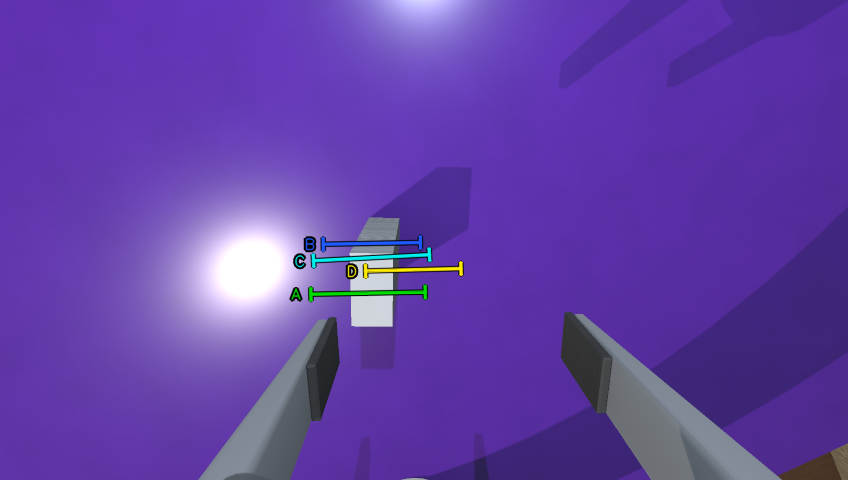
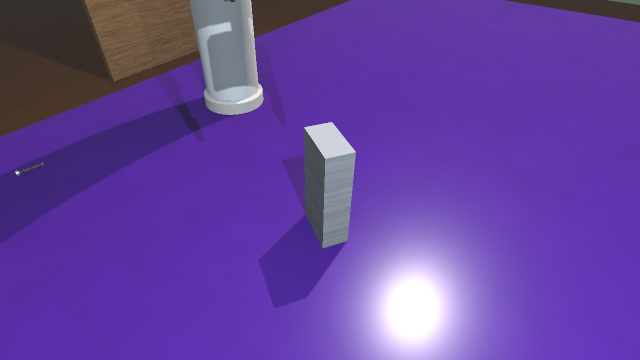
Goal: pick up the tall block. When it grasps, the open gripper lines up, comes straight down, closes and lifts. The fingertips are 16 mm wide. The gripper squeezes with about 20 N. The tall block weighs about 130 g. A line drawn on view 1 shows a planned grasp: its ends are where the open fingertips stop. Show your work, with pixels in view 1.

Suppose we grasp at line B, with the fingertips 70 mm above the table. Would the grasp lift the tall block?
Open fingertips: (323, 244) and (420, 242)
Way in: clear.
The fingers overlap it by 38 mm from their tips.
Width at the pads: 26 mm
Once gripped, the pads press on it head-on.
Weight: about 130 g
Center of mass: (379, 263), 22 mm horizontally from the middle of where it's gripped
The pads can hold that.
Answer: Yes
